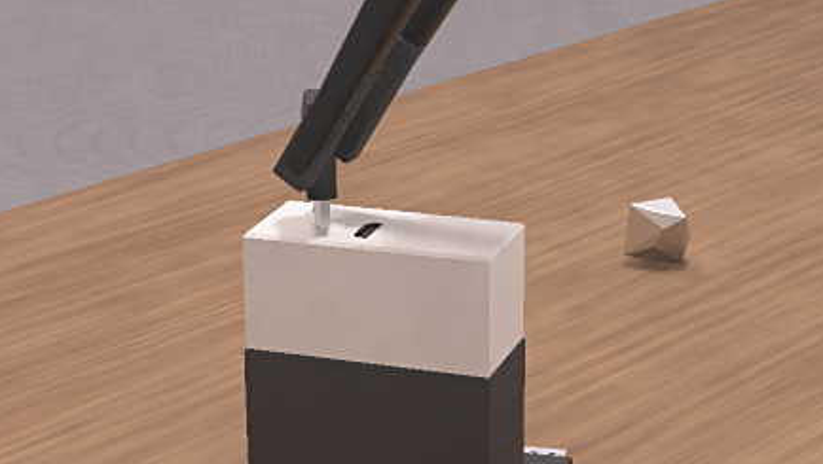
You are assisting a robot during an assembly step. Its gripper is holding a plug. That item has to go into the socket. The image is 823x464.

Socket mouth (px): (367, 230)
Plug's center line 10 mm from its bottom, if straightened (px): (320, 186)
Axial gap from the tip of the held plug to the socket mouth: 1.3 mm
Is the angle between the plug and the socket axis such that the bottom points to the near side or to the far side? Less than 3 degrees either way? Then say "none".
none
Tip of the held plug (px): (320, 220)
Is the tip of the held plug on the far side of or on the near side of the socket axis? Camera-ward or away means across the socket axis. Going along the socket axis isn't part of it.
Far side
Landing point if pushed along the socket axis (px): (320, 224)
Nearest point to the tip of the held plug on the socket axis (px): (367, 225)
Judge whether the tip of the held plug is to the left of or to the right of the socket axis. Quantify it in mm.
Left, 13.1 mm
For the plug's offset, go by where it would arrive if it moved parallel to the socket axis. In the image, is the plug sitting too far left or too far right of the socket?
Left
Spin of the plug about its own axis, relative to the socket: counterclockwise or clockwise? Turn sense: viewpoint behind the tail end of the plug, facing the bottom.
Counterclockwise
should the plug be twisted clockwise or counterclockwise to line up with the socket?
clockwise
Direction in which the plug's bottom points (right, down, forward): [0.03, 0.93, 0.38]
